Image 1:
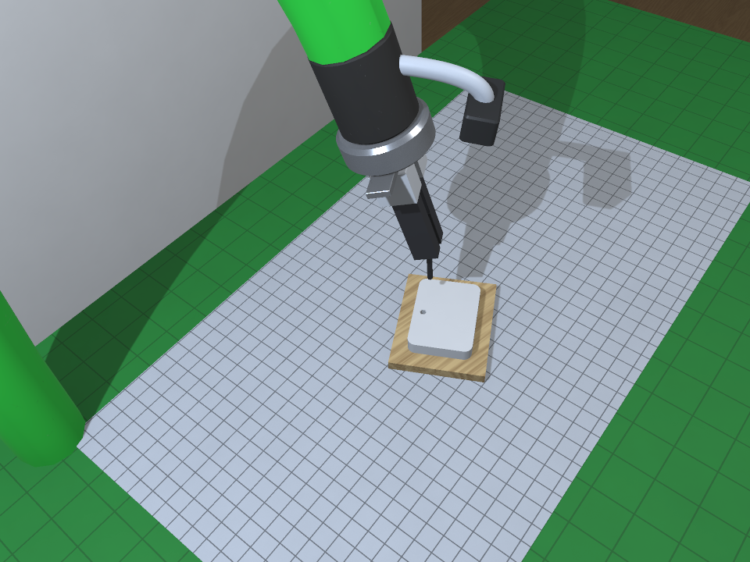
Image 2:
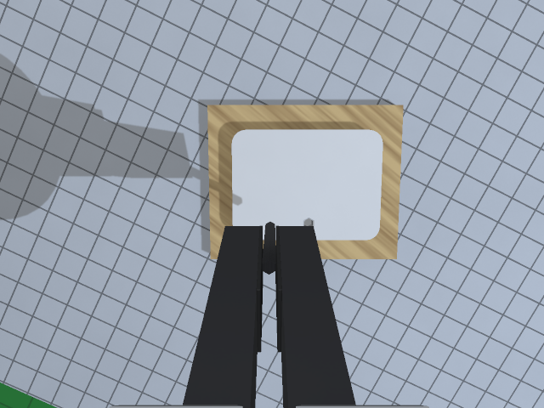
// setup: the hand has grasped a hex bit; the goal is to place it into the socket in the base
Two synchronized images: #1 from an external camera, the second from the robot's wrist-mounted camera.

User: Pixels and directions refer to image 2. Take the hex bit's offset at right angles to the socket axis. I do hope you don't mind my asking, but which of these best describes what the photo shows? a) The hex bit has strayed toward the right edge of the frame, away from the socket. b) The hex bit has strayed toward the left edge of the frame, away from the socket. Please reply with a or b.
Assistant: b
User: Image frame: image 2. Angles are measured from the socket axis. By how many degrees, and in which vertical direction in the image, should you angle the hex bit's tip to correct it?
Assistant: 2° down
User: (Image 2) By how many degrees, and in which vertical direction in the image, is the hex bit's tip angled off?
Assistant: 2° up
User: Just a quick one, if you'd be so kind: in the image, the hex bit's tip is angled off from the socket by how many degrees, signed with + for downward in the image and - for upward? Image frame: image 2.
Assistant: -2°
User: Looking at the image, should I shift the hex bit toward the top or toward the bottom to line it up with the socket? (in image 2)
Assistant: Shift it toward the bottom of the image.
